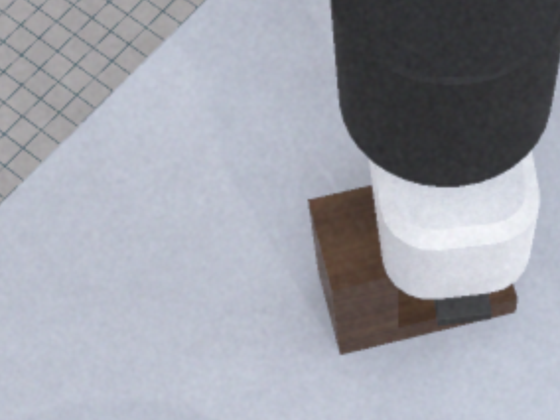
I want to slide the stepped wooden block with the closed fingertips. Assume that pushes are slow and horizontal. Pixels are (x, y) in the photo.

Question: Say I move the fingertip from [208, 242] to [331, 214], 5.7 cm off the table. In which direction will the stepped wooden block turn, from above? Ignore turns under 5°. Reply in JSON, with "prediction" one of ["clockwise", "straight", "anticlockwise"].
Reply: {"prediction": "clockwise"}
